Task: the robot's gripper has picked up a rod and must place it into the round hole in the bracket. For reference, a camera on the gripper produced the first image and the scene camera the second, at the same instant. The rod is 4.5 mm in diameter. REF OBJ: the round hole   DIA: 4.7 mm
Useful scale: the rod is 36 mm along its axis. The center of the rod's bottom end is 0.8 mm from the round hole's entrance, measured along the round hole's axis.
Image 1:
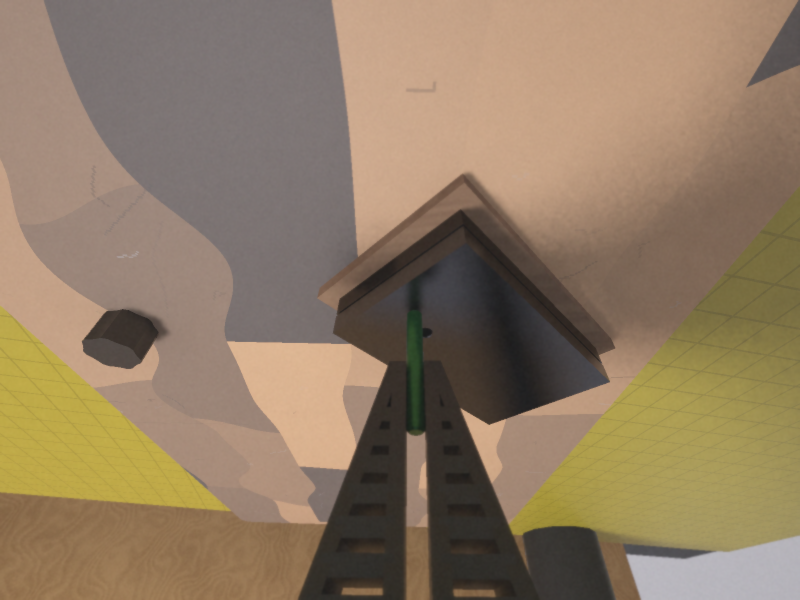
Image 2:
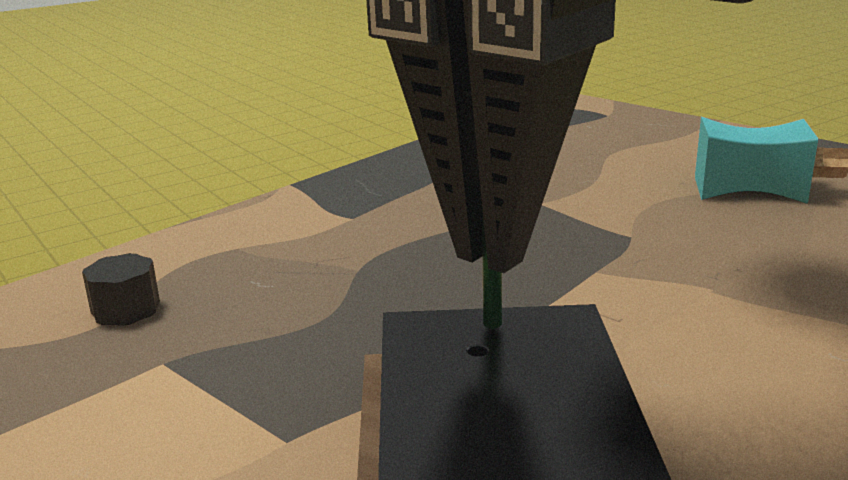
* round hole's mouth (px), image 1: (424, 333)
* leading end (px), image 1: (414, 313)
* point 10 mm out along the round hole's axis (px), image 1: (425, 359)
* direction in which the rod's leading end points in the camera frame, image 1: [0.01, -0.73, 0.68]
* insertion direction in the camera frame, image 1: [0.02, -0.71, 0.70]
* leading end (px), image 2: (492, 325)
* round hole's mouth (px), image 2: (477, 350)
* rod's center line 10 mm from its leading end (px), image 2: (492, 288)
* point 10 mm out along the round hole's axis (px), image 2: (477, 311)
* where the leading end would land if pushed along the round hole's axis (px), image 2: (492, 328)
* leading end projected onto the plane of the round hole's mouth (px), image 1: (414, 311)

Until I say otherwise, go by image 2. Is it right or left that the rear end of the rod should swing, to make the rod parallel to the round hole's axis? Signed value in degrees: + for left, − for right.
-1

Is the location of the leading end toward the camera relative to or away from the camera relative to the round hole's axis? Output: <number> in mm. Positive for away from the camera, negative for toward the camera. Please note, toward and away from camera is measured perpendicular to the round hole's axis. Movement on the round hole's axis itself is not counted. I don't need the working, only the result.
+10.0

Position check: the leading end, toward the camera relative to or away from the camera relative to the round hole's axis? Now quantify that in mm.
away, 10.0 mm

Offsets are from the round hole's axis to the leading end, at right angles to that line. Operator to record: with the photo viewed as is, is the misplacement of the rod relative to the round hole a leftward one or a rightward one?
Rightward

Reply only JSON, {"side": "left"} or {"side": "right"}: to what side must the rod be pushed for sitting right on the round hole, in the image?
{"side": "left"}
